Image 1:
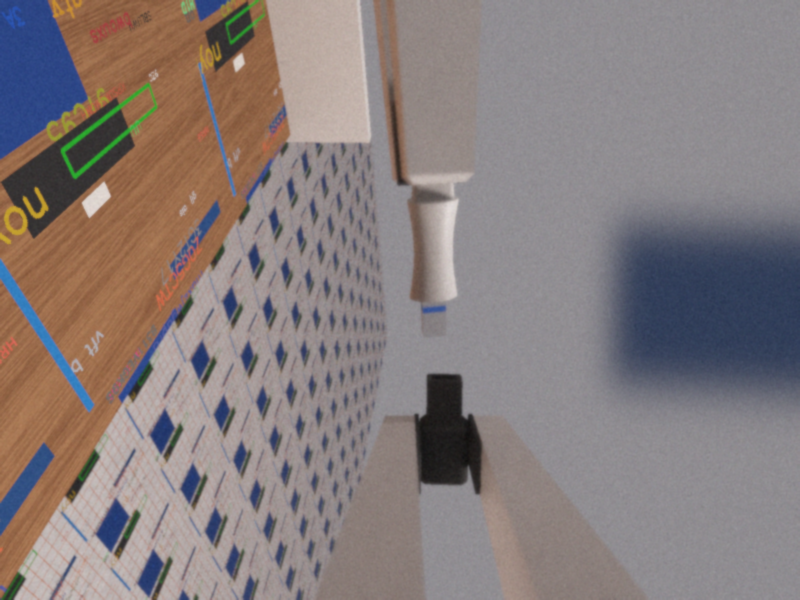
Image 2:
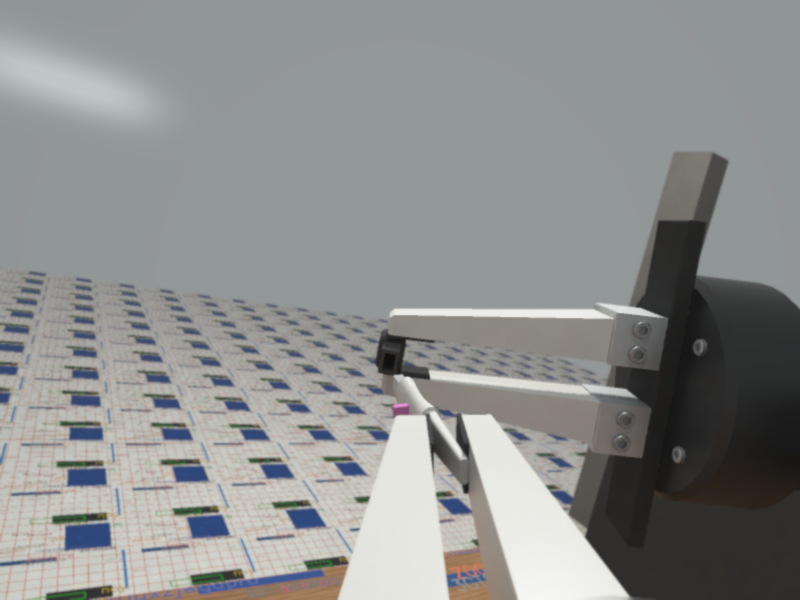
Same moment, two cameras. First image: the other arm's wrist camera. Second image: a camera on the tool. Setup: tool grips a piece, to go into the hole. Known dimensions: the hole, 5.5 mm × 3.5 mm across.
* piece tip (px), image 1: (433, 333)
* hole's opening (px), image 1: (444, 377)
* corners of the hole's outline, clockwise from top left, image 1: (432, 374), (456, 374), (457, 379), (432, 379)
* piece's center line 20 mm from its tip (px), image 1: (433, 247)
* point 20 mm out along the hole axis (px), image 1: (445, 289)
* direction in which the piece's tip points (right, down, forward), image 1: [0.03, 0.90, 0.43]
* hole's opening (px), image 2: (388, 362)
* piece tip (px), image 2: (397, 382)
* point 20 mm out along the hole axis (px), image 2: (385, 381)
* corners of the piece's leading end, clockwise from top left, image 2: (392, 375), (402, 374), (402, 390), (392, 391)
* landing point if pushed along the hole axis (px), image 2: (398, 372)
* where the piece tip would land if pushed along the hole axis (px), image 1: (433, 381)
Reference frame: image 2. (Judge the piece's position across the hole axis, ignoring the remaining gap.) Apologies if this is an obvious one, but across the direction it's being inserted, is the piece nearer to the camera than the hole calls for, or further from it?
further
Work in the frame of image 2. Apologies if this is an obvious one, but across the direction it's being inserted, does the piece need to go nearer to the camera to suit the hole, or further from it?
nearer
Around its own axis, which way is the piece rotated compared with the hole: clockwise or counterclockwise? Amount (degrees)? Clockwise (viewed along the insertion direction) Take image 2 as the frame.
counterclockwise, 11°
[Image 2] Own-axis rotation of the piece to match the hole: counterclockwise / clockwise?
clockwise
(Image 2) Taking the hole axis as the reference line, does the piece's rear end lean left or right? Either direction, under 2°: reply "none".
right
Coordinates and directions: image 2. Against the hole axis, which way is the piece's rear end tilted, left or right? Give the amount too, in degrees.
right, 17°
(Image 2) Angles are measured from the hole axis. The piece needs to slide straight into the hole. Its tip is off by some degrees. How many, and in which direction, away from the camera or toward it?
2 degrees, toward the camera.
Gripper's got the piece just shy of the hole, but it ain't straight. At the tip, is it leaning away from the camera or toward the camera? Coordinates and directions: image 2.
Toward
